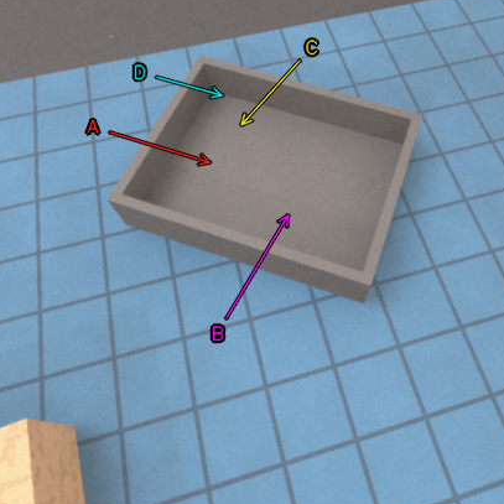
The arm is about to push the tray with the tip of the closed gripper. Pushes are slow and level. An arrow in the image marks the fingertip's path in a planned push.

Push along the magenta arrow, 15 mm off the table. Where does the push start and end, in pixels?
From [226, 318] to [287, 215]

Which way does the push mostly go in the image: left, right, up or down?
up

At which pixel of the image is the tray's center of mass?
[276, 174]

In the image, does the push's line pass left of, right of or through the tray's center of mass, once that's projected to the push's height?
Right of it

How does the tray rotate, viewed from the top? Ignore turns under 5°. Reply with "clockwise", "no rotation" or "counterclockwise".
counterclockwise
